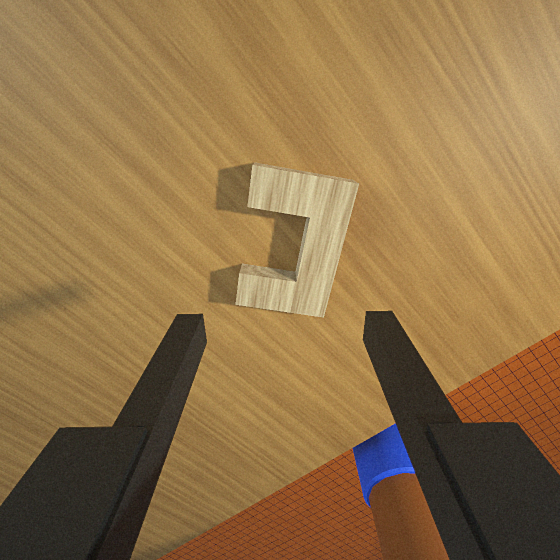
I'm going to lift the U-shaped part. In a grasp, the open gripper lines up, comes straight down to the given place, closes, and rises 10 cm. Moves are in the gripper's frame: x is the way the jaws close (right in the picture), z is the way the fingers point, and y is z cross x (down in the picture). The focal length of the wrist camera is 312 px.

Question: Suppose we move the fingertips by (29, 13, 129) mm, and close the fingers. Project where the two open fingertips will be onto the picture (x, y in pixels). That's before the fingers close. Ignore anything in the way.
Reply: (280, 248) and (359, 246)

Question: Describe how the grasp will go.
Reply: It's held firmly, and lifts cleanly.

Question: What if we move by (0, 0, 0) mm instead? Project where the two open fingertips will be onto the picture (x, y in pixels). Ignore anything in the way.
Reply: (206, 326) and (364, 324)

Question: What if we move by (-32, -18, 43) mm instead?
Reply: (156, 248) and (281, 245)
